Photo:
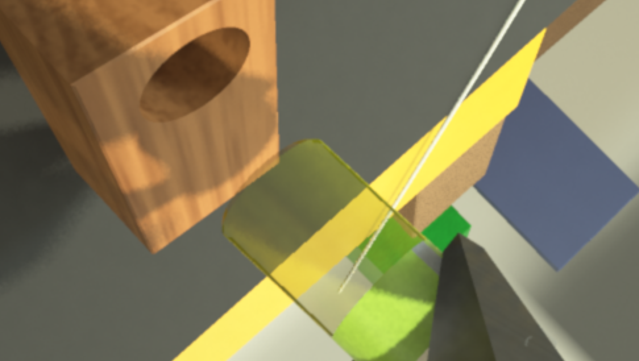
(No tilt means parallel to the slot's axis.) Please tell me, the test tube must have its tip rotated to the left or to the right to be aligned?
To the right.

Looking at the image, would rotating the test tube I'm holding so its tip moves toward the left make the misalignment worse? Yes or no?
Yes

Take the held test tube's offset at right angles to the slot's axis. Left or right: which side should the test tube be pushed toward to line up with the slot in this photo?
right

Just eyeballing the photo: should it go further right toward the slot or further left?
It should go further right.

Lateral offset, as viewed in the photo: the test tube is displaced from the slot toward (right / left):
Left

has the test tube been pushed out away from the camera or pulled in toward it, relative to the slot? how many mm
pulled in toward the camera, 4.4 mm

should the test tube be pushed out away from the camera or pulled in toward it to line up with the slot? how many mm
pushed out away from the camera, 4.4 mm

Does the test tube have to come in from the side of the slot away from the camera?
No
